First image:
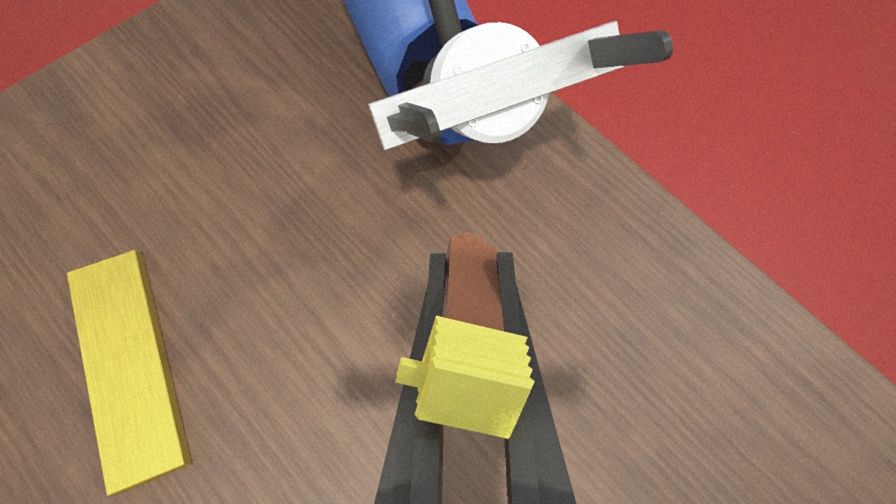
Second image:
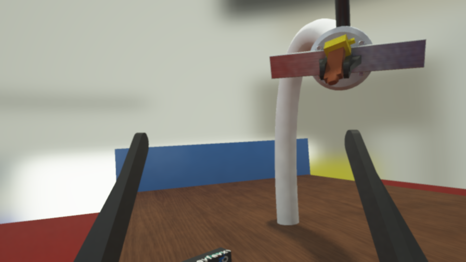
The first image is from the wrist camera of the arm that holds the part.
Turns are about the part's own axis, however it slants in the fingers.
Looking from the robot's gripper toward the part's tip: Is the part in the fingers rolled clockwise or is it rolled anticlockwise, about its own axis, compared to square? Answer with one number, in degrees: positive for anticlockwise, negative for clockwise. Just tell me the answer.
-16
